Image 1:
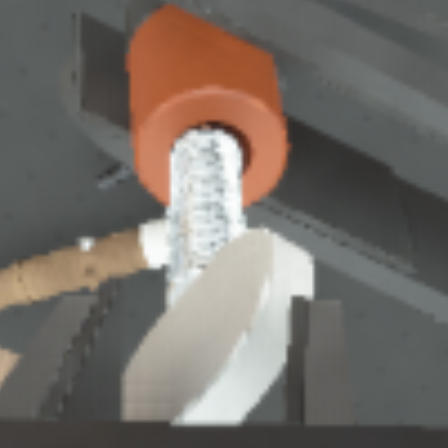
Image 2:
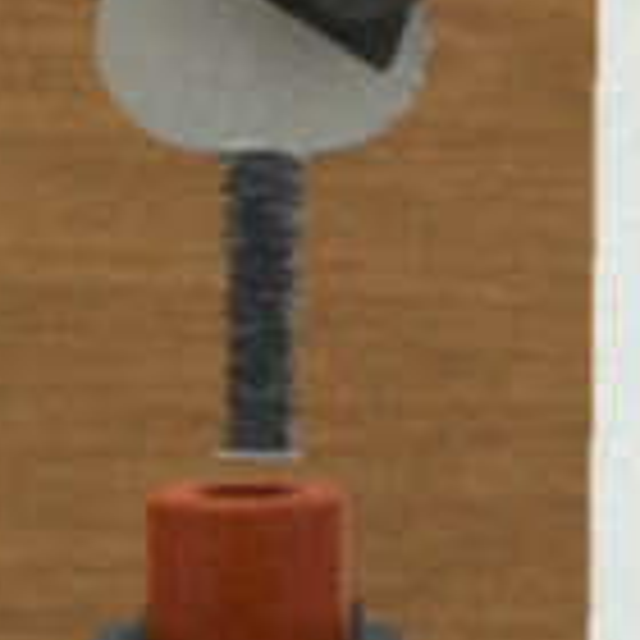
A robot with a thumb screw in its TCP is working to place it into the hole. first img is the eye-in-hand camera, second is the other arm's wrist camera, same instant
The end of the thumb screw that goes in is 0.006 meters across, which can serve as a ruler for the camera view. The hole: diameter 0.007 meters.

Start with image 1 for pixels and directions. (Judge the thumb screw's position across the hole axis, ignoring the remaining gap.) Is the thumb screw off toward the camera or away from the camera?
toward the camera
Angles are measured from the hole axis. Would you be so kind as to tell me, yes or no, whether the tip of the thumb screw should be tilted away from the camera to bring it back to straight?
No
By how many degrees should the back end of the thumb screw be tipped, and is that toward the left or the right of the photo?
3°, toward the right.
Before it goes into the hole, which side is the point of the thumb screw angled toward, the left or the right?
It's angled toward the right.
